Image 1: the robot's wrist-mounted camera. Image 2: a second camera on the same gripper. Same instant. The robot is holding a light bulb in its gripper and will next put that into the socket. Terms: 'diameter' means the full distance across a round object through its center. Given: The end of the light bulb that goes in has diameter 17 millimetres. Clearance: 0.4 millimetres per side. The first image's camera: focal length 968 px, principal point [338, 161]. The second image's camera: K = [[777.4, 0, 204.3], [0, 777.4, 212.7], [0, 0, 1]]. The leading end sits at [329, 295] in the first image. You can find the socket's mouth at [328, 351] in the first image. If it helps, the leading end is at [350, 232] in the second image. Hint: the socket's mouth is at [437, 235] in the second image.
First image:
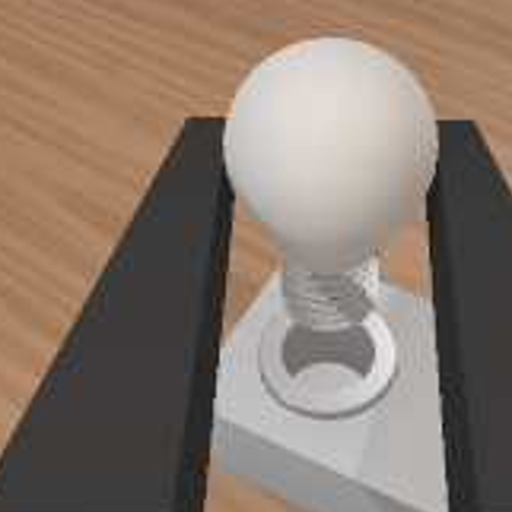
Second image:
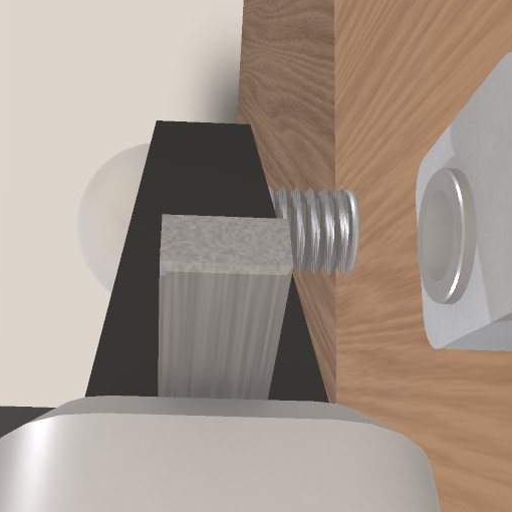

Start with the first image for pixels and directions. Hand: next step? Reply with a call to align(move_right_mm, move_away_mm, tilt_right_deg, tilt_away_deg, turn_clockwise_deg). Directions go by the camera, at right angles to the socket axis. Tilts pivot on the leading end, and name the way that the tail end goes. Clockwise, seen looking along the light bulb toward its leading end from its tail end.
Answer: align(0.0, 0.0, 0, 0, 0)
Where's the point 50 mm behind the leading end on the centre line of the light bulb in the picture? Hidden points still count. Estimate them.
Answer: [331, 75]
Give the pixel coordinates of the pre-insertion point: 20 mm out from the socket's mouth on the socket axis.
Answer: [329, 284]
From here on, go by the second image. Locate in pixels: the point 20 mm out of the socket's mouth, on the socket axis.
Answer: [335, 231]
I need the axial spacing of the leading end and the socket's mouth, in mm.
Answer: 16.9 mm
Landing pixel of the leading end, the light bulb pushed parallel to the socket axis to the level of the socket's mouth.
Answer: [437, 235]
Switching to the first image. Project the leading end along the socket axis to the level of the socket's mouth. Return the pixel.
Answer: [328, 351]
